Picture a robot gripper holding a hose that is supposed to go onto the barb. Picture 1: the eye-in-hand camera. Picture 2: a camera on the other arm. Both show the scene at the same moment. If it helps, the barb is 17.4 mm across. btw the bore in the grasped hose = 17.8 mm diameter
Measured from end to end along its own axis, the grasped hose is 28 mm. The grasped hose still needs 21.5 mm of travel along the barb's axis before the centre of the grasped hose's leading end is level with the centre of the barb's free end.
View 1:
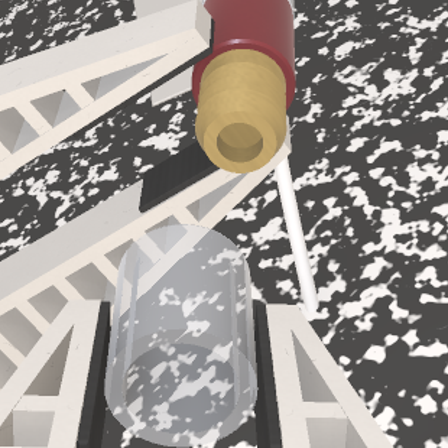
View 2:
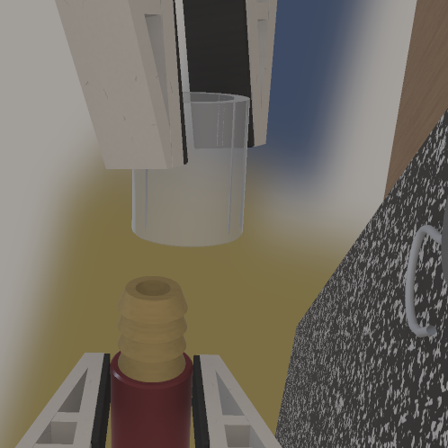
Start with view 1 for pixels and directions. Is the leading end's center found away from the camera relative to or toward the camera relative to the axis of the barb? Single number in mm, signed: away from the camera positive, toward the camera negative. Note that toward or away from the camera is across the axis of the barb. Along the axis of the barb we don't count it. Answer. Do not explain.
+15

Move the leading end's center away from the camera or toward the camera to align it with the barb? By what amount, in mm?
15 mm toward

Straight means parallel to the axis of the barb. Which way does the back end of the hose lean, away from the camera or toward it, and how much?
Toward the camera, 3 degrees.

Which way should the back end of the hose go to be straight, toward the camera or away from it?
Away from the camera, by 3°.
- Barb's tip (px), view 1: (239, 142)
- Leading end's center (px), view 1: (184, 278)
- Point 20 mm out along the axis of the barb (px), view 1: (236, 205)
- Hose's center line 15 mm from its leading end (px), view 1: (182, 335)
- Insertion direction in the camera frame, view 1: [0.06, -0.48, 0.87]
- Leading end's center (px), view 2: (187, 230)
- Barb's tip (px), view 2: (153, 287)
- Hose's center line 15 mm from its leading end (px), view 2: (189, 159)
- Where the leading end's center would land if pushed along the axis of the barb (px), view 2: (183, 320)
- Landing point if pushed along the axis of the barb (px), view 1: (192, 206)

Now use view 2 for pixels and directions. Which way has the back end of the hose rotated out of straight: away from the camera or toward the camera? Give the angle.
Away from the camera, 4°

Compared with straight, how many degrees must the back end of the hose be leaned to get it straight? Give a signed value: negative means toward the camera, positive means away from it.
-4°
